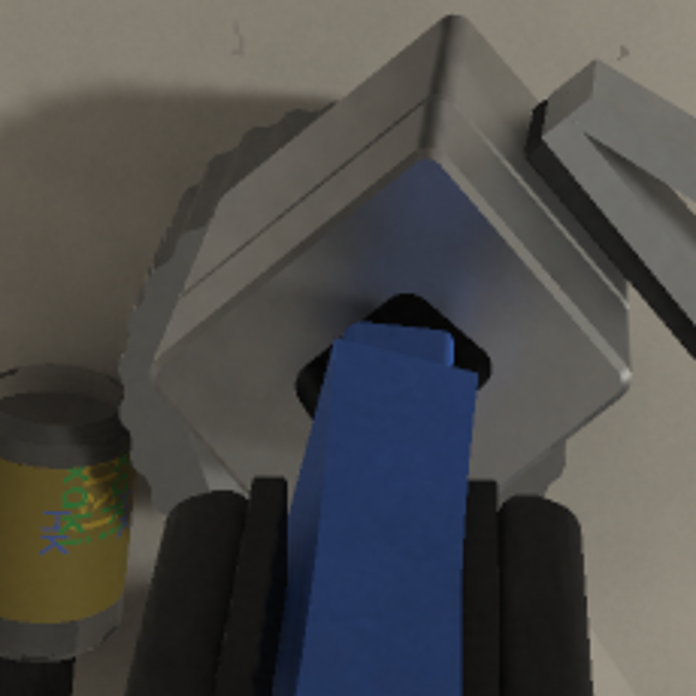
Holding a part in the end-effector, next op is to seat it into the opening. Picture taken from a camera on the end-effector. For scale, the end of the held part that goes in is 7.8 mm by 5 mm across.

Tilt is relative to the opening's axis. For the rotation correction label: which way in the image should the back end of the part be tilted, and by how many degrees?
Left, 3°
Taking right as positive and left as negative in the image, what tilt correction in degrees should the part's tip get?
3°
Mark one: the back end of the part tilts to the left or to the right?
right
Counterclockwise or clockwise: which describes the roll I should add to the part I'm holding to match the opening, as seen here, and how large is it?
Clockwise, 35°.
